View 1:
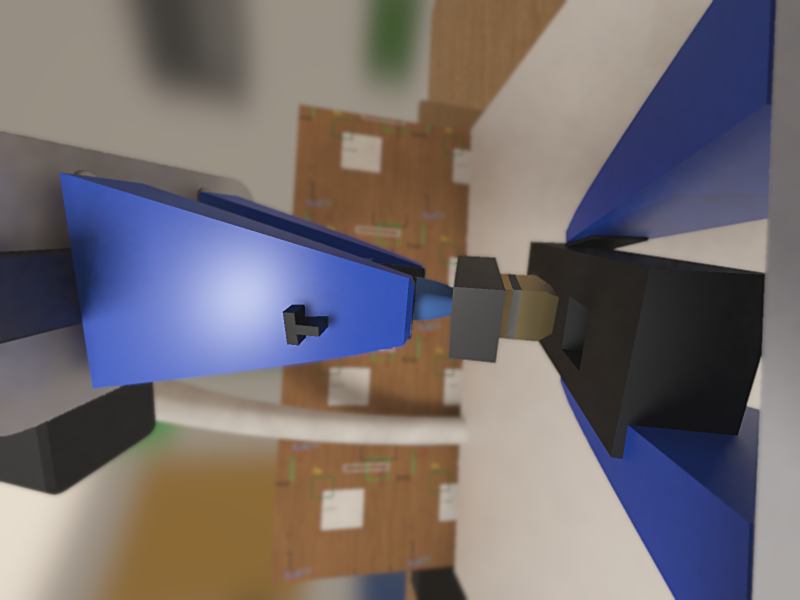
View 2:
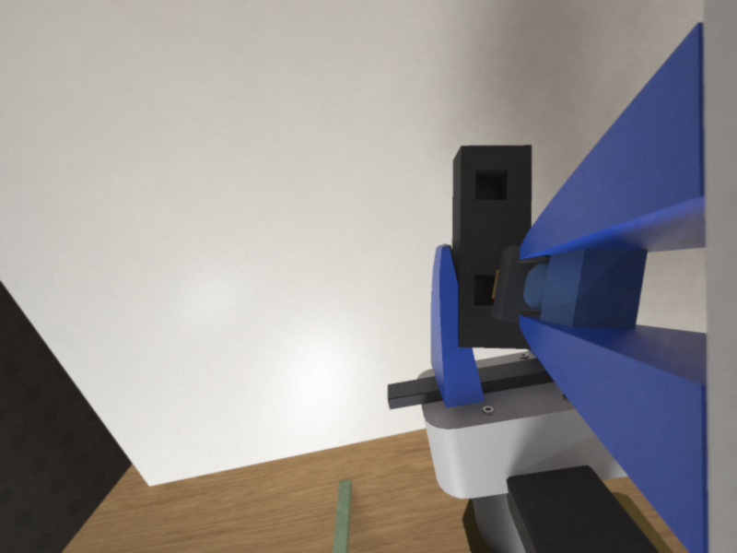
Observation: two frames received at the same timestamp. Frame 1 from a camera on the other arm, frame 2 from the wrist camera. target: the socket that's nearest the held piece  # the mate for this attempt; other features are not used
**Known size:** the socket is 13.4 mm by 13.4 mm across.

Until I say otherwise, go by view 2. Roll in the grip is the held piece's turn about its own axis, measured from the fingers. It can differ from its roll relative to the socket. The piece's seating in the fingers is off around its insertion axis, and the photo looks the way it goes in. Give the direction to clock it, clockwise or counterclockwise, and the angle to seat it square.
counterclockwise, 8.9°

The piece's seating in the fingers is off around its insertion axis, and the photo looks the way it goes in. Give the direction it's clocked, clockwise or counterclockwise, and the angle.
clockwise, 8.9°

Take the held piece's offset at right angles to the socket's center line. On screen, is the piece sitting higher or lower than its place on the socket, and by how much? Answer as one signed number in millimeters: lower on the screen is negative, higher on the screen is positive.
+2 mm

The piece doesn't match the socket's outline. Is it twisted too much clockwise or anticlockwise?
clockwise

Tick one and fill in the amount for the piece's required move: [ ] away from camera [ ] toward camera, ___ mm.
Toward camera, 4 mm
